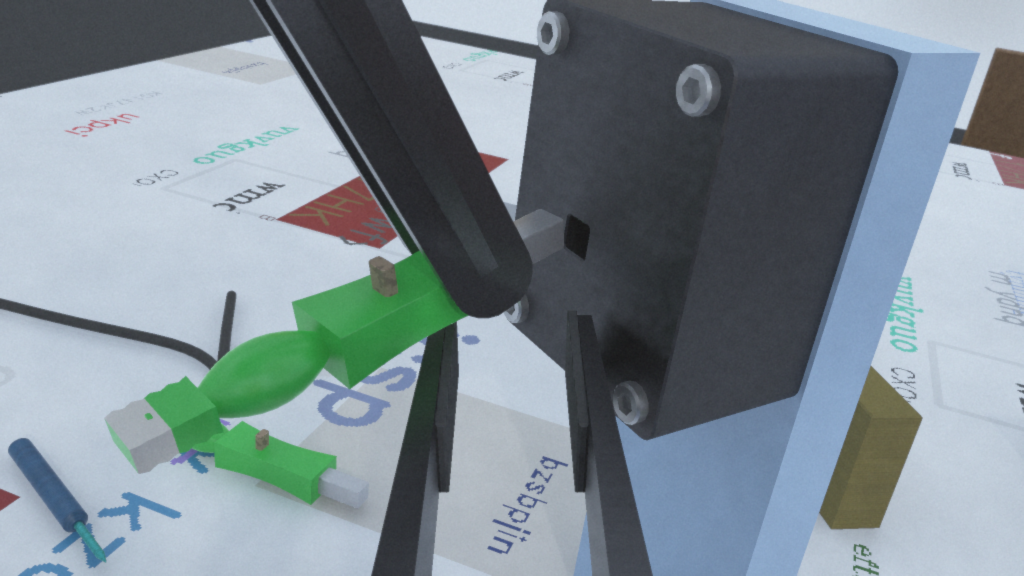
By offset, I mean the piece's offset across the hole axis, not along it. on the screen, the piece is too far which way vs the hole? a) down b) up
b

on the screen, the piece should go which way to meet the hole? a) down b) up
a

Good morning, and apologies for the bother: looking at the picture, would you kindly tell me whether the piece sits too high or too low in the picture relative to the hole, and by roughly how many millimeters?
Too high, by 2.1 mm

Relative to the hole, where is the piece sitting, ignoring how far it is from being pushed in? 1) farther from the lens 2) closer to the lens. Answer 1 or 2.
1

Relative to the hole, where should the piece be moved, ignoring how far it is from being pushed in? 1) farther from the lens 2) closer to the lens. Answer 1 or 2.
2

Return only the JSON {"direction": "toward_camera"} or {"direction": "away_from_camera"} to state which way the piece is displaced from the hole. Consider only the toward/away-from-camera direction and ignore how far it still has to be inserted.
{"direction": "away_from_camera"}

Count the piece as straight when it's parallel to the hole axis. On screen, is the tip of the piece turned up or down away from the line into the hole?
up

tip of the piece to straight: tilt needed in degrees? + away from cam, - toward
-4°

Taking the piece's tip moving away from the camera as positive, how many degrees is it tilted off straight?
4°

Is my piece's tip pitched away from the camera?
Yes.
